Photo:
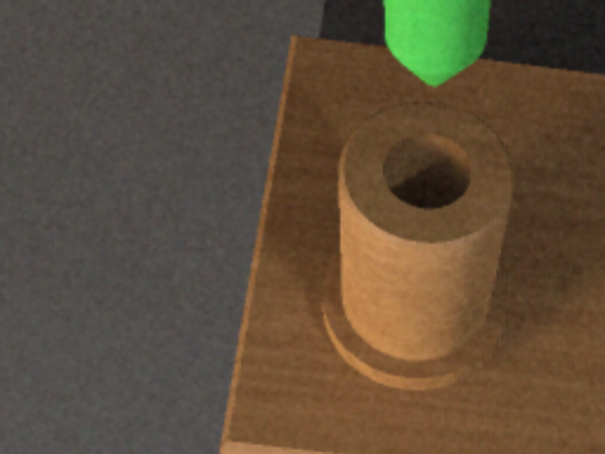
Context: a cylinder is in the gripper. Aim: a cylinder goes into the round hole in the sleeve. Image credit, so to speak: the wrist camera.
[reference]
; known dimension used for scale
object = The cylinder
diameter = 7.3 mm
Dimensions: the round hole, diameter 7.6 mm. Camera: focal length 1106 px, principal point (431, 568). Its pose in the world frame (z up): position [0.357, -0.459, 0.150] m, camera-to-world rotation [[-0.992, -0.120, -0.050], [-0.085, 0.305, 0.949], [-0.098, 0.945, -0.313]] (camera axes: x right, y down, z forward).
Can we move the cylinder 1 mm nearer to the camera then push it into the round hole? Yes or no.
No. That move goes the wrong way. Move the cylinder 1 mm further from the camera. Then slide it straight in.
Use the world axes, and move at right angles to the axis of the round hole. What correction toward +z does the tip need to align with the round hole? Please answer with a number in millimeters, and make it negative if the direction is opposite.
-1
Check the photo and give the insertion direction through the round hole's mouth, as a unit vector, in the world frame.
[-0.02, 1.00, 0.00]
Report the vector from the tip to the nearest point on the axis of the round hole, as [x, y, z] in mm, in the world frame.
[-0.1, 0.0, -0.6]
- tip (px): (434, 76)
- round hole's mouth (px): (427, 171)
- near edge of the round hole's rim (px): (424, 208)
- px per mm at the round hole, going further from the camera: 9.8
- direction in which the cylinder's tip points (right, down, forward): [-0.03, 0.29, 0.96]
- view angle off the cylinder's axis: 41 degrees
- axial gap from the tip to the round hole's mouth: 12 mm
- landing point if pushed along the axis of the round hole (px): (425, 176)
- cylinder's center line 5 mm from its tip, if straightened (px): (438, 25)
